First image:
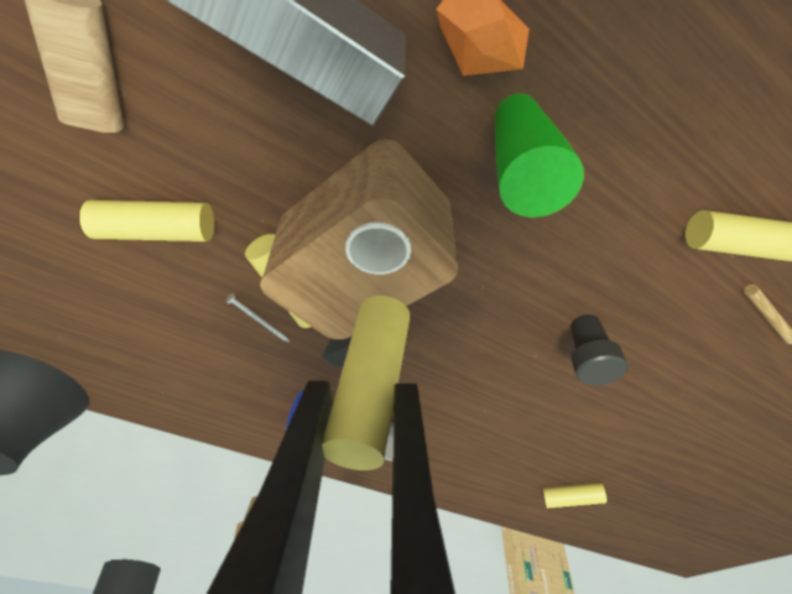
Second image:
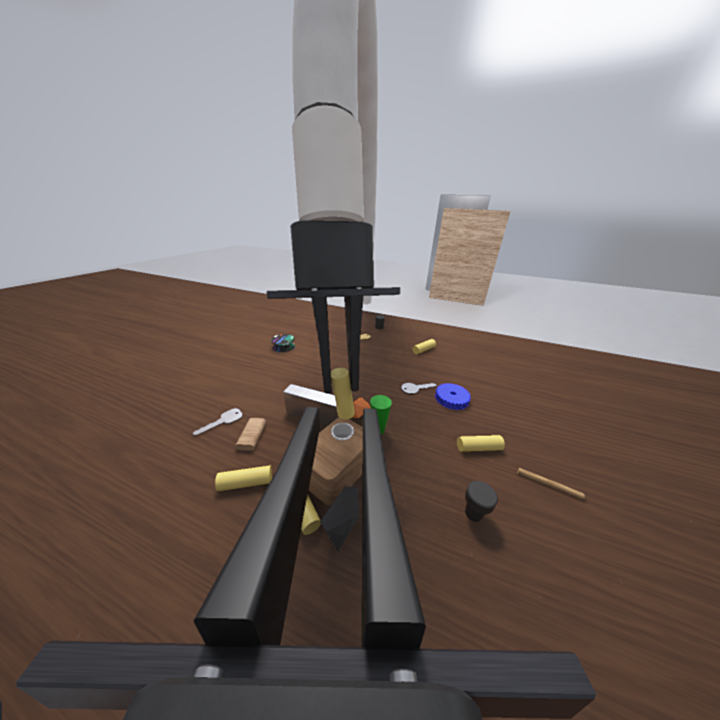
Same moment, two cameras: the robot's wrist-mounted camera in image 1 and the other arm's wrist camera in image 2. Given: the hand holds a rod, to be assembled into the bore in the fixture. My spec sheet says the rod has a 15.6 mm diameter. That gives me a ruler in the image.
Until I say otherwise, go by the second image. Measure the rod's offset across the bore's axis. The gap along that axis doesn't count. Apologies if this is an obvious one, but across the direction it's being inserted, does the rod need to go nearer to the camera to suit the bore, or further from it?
further
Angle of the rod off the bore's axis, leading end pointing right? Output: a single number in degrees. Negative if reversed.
8
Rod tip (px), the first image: (384, 313)
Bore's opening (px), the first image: (378, 251)
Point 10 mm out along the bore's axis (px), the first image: (376, 270)
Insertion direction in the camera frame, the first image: [0.02, -0.72, 0.70]
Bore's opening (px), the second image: (342, 430)
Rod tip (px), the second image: (346, 413)
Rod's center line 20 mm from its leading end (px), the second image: (343, 397)
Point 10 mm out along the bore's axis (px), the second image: (342, 423)
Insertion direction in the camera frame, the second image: [-0.03, 0.85, 0.52]
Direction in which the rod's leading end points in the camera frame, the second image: [0.10, 0.84, 0.54]
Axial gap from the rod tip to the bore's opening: 25.5 mm
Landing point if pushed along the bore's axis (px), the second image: (346, 432)
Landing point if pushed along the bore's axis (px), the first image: (387, 259)
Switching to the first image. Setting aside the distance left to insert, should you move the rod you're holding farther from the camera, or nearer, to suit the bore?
Nearer
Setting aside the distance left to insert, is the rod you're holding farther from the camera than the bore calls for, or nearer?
Farther
